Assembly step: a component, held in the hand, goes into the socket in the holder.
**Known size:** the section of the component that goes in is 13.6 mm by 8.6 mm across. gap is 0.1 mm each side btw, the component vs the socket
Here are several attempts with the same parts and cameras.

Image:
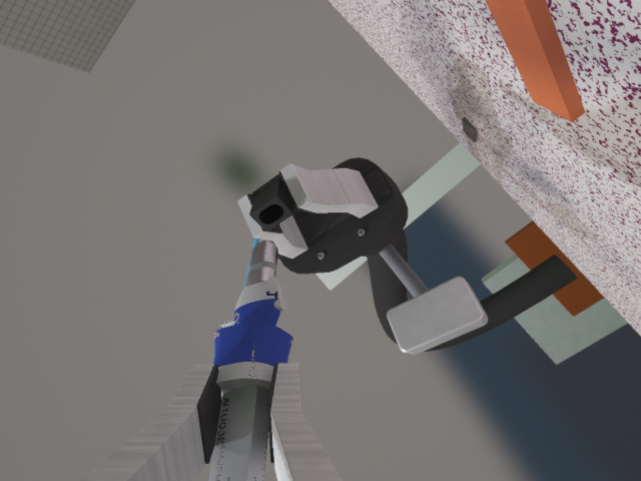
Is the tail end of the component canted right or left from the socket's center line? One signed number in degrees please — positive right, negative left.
4.0

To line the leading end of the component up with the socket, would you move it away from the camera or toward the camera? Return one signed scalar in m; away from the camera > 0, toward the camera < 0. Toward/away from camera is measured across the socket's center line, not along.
-0.006

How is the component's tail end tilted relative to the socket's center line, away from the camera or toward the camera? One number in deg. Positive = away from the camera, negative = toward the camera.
17.8

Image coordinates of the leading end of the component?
(265, 245)

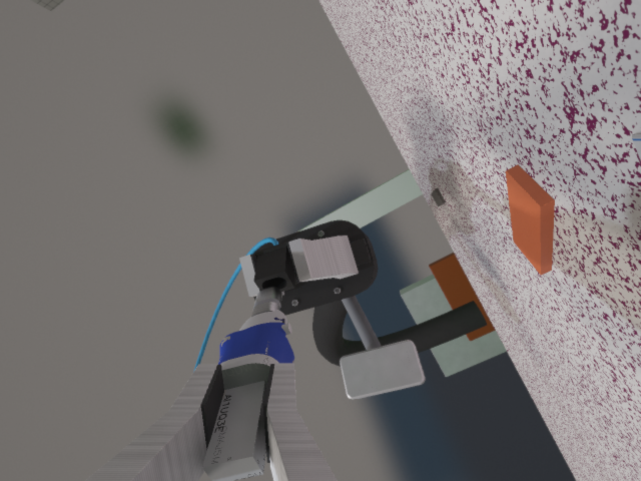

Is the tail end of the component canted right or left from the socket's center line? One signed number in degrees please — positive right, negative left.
-3.3

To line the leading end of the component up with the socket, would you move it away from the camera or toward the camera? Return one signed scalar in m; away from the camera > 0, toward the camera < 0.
-0.001

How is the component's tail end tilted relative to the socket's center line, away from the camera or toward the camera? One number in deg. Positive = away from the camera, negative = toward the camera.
-11.6

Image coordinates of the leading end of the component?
(270, 292)

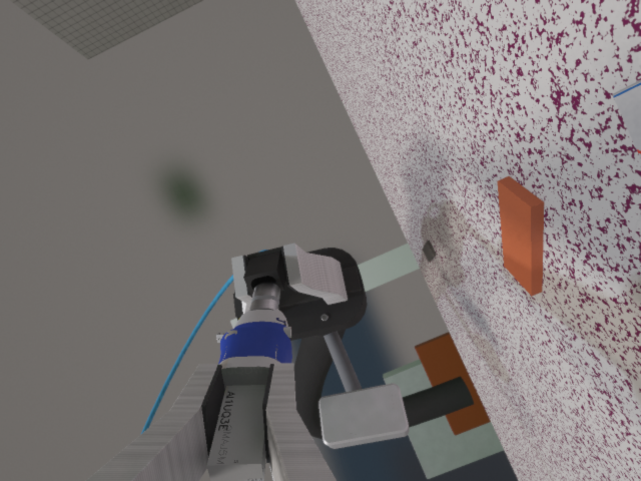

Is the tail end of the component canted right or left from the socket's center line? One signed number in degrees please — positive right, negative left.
1.7

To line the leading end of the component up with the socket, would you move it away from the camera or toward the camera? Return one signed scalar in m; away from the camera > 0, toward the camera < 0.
0.000

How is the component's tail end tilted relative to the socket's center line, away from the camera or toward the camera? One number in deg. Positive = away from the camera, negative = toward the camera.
2.3

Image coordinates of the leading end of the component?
(268, 287)

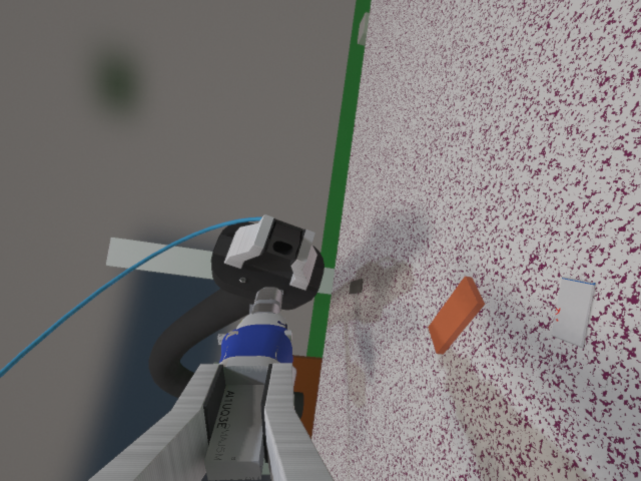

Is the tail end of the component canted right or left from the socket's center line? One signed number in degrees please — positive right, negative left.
0.0

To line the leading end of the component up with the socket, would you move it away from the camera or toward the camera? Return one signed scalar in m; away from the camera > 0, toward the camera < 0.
0.000

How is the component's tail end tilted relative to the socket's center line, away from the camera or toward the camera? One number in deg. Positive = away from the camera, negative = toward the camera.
0.0

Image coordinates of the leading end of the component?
(270, 292)

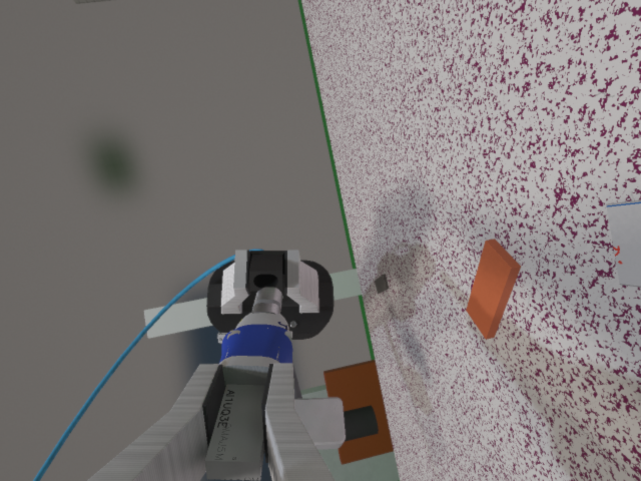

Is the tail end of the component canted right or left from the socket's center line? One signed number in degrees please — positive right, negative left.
-4.1

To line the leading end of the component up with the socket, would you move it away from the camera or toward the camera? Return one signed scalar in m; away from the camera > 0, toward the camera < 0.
0.001

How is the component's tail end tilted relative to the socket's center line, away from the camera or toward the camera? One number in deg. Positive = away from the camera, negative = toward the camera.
2.4

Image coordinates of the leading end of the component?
(270, 292)

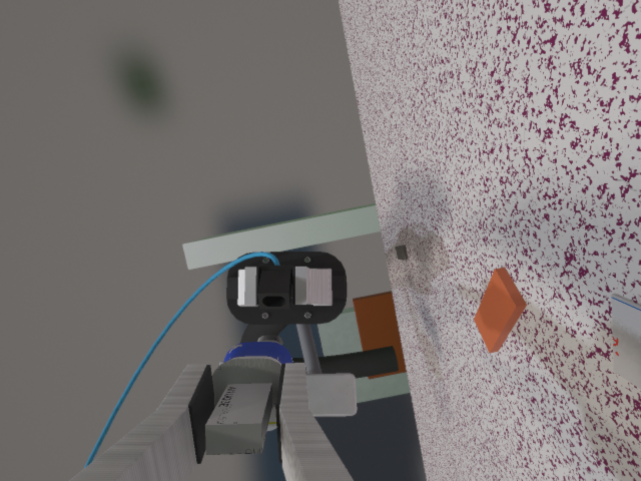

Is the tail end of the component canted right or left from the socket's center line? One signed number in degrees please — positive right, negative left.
-4.4

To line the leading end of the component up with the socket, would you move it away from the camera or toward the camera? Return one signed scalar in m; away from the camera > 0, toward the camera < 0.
-0.006

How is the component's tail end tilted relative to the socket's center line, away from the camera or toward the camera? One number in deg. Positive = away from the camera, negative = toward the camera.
-34.5

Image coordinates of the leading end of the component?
(270, 341)

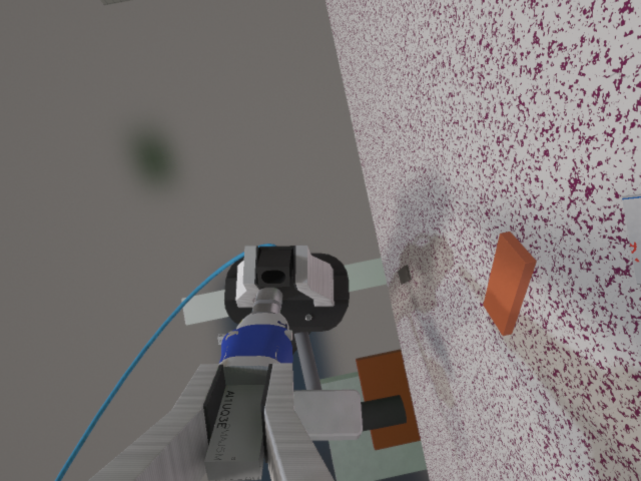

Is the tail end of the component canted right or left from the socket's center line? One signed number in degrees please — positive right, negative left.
0.0

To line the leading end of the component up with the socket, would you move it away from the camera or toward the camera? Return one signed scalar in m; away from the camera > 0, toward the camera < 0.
0.000

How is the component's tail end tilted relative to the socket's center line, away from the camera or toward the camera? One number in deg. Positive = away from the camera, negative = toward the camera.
0.0

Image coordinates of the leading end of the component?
(270, 292)
